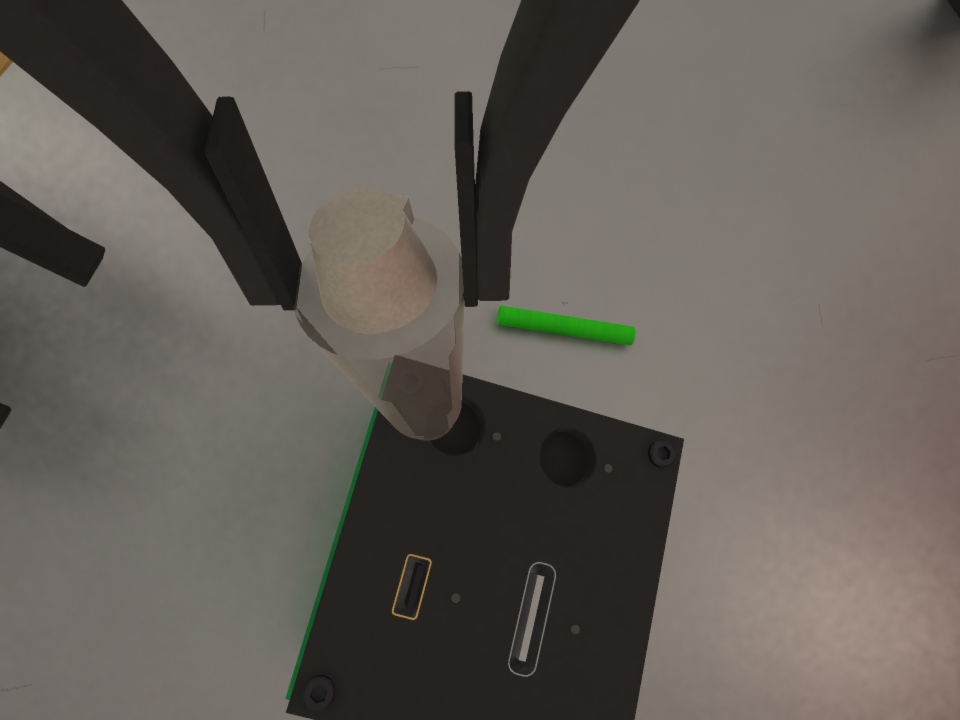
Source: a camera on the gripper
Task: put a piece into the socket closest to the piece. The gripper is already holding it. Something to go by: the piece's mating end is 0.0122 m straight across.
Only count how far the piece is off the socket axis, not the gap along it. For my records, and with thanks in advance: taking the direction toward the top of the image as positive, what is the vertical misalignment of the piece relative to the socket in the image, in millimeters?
+0.7 mm
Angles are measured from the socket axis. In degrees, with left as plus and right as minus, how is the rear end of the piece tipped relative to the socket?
+13°
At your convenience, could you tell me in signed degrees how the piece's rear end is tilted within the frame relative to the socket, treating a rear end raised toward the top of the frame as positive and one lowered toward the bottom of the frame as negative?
+15°
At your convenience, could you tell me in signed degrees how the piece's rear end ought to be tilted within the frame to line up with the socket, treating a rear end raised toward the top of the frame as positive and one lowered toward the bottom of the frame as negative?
-15°
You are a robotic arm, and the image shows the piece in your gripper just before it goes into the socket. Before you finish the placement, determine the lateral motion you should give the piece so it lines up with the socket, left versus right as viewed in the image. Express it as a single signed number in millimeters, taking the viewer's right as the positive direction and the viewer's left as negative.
+7.0 mm
